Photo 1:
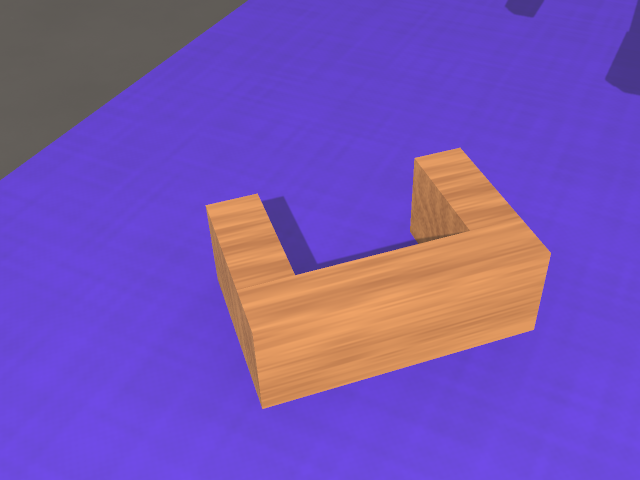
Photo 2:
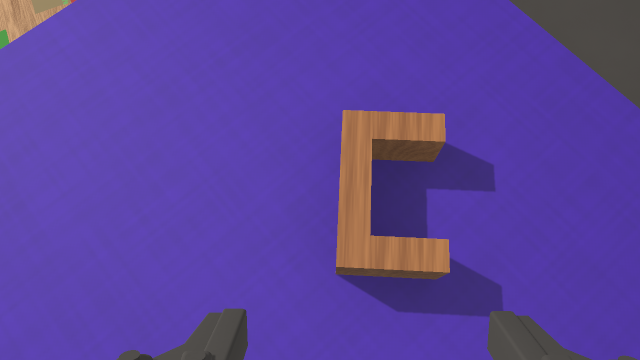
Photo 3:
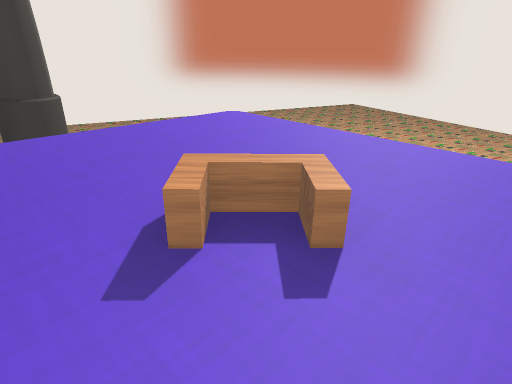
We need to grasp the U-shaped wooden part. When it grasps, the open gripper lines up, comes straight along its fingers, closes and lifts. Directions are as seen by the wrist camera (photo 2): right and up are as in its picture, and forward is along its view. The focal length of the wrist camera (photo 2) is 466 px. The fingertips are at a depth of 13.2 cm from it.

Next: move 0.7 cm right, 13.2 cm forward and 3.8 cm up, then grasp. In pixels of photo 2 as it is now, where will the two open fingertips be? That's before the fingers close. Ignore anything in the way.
(296, 188) and (416, 188)

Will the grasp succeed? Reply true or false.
true
